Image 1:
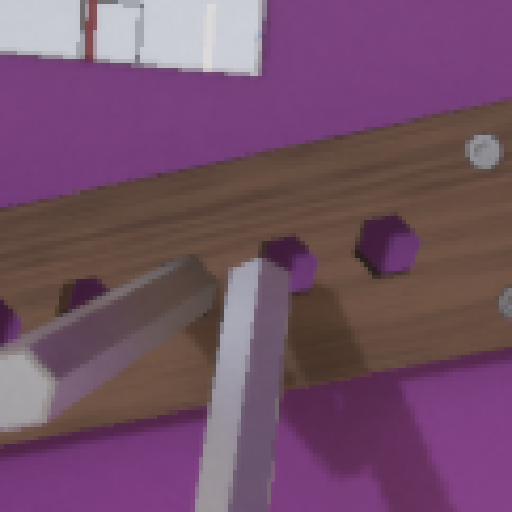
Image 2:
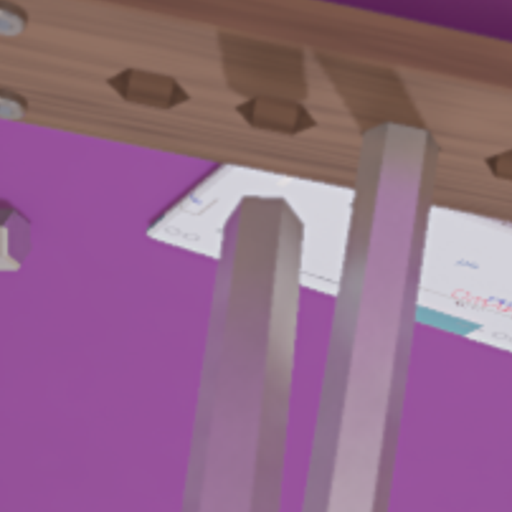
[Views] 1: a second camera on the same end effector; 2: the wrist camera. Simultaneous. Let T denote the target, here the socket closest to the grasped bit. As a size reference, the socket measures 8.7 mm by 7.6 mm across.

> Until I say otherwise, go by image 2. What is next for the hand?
Tilt the grasped bit's rear end 2 degrees left and 29 degrees farther from the camera, pivoting on its tip. Roll it 12 degrees clockwise, as seen from its rear end. Move the grasped bit 0.8 mm left. Then slide it straight in.
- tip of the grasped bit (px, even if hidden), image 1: (261, 282)
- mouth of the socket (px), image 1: (285, 267)
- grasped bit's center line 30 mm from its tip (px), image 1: (239, 457)
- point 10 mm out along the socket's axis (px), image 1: (270, 278)
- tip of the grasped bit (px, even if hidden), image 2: (264, 220)
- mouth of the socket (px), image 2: (276, 115)
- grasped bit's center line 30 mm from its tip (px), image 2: (239, 432)
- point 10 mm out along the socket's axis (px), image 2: (259, 204)
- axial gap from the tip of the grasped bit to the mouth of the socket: 11.7 mm
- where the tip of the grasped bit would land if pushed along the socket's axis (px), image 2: (283, 117)
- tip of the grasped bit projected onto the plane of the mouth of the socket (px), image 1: (279, 269)
